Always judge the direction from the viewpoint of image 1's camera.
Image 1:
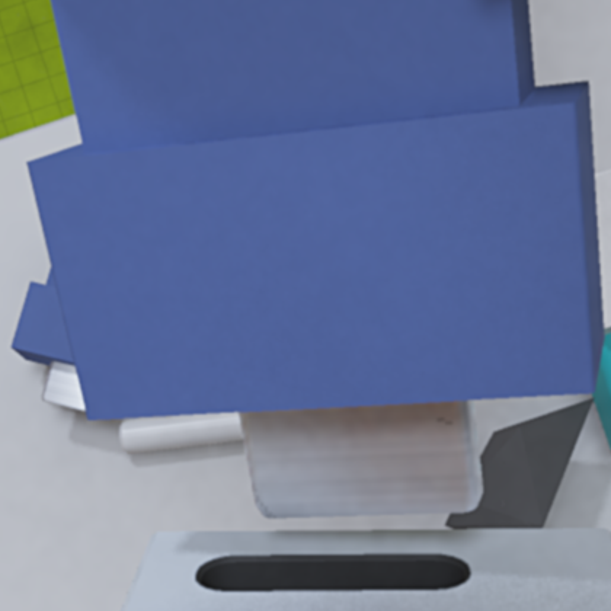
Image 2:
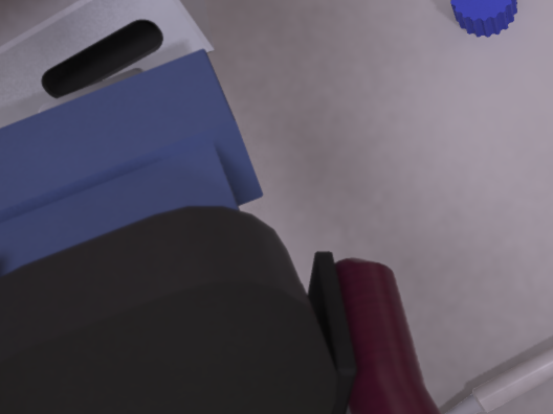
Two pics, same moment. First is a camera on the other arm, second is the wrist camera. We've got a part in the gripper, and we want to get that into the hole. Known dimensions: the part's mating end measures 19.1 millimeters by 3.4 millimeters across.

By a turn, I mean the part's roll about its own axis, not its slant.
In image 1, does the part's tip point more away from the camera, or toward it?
away

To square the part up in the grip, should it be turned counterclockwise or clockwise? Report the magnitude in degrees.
clockwise, 20.3 degrees

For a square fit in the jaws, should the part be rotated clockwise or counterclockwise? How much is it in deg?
clockwise, 20.3 degrees
